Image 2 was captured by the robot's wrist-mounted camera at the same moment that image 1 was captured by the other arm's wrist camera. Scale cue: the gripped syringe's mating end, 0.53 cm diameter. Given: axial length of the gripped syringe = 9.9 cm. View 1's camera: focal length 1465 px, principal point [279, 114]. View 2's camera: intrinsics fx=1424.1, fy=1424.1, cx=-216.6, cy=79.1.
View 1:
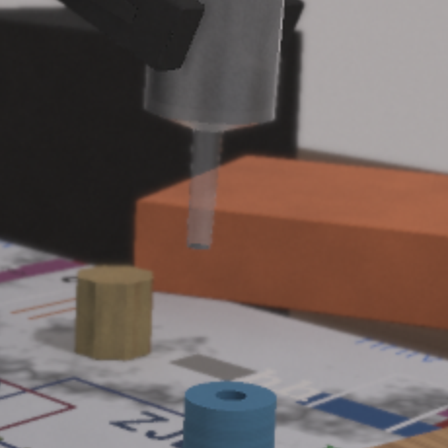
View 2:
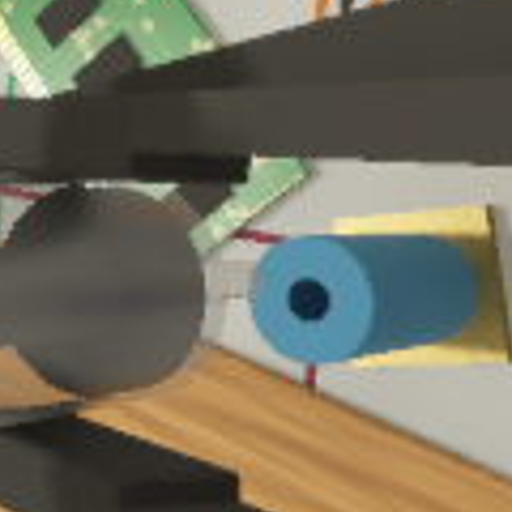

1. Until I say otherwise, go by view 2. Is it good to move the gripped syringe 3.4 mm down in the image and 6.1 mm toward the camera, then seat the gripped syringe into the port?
Not yet. That move goes the wrong way. Swing the gripped syringe's rear end 2.6° toward the camera, pivoting on its tip. Shift the gripped syringe 3.4 mm down in the image and 6.1 mm away from the camera. Then guide it straight in.
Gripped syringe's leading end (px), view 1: [198, 246]
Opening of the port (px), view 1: [230, 395]
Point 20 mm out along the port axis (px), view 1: [235, 289]
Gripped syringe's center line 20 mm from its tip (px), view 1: [207, 137]
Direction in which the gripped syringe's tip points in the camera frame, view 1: [-0.09, 0.98, 0.15]
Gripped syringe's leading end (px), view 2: [248, 278]
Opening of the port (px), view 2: [308, 300]
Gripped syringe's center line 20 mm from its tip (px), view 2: [150, 285]
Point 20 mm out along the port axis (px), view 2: [235, 308]
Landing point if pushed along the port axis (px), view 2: [349, 269]
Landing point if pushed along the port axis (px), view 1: [192, 394]
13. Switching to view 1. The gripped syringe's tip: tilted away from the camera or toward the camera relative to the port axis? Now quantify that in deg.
Away, 1.4°
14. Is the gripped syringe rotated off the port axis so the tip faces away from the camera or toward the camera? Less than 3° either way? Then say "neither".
neither
